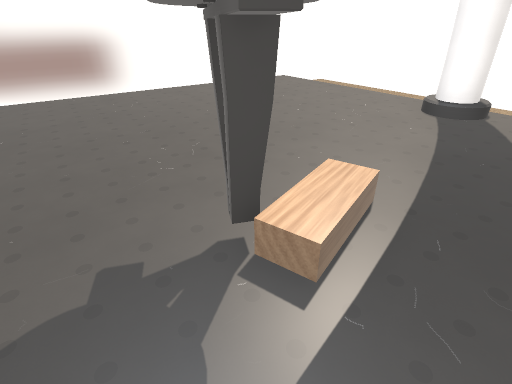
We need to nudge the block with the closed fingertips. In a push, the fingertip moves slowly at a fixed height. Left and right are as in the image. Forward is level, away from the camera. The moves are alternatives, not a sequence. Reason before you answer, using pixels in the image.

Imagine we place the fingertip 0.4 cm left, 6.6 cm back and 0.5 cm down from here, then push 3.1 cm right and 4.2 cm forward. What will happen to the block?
Center of mass: [323, 207]
Path: [228, 305] to [288, 244]
The line of the push goes through the center of mass.
That leaves almost no lever to turn it.
Answer: It slides along with almost no turn.

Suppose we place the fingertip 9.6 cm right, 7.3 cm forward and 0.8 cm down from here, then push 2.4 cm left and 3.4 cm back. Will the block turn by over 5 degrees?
Center of mass: [323, 207]
Path: [358, 174] to [340, 194]
The line of the push goes through the center of mass.
That leaves almost no lever to turn it.
Answer: No.

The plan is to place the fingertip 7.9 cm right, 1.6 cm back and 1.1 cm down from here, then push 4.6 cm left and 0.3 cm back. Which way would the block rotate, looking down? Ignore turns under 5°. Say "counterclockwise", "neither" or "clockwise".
Center of mass: [323, 207]
Path: [374, 243] to [299, 246]
Looking along the push, its line passes 3.1 cm left of the center of mass.
Pushing on the left turns it clockwise.
Answer: clockwise

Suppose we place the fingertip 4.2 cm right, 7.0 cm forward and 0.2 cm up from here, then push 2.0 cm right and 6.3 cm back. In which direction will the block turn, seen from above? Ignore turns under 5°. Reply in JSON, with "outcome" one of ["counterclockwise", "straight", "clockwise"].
Center of mass: [323, 207]
Path: [296, 165] to [338, 205]
Looking along the push, its line passes 0.5 cm left of the center of mass.
Pushing on the left turns it clockwise.
Answer: {"outcome": "clockwise"}

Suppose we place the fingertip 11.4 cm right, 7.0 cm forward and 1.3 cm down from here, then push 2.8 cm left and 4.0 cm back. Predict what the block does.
Center of mass: [323, 207]
Path: [380, 180] to [362, 205]
Looking along the push, its line passes 1.7 cm left of the center of mass.
Pushing on the left turns it clockwise.
Answer: It slides, and turns clockwise by about 10° (seen from above).

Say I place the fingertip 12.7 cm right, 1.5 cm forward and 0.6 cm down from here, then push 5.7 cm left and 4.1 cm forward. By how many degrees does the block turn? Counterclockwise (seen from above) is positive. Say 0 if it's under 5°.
Center of mass: [323, 207]
Path: [431, 207] to [333, 181]
Looking along the push, its line passes 4.4 cm right of the center of mass.
Pushing on the right turns it counterclockwise.
Answer: 33
